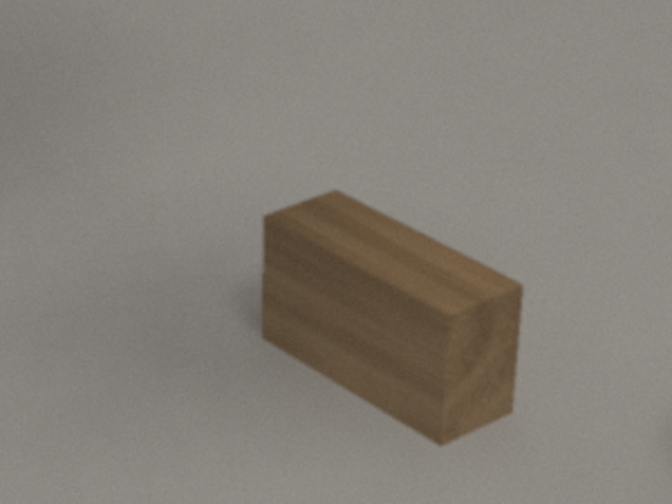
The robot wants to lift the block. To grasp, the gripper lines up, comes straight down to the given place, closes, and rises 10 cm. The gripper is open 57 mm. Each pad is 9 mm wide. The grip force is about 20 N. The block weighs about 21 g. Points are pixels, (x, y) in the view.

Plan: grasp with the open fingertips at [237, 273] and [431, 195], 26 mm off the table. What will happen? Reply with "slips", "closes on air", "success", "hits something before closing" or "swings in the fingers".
success
